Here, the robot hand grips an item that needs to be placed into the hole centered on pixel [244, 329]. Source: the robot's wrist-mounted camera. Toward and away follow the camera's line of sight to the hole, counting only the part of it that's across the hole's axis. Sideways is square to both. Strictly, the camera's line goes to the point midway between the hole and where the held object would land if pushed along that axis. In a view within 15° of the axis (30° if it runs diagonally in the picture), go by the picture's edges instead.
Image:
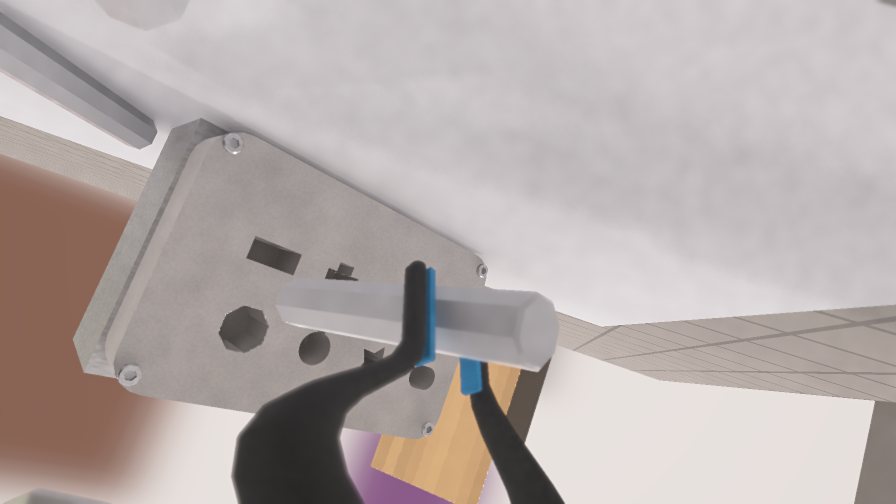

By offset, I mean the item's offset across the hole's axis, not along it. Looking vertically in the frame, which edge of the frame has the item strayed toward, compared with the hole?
The top edge

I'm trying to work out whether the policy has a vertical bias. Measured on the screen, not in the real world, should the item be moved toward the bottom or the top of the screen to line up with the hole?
Bottom

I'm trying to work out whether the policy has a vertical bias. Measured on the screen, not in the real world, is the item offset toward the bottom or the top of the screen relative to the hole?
Top

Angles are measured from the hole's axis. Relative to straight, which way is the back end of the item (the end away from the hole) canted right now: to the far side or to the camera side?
Far side

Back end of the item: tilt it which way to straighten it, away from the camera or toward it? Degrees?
Toward the camera, 2°

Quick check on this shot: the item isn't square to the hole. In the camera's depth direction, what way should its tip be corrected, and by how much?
Away from the camera, 2°

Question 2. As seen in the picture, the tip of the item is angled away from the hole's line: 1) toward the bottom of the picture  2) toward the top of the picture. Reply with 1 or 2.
1
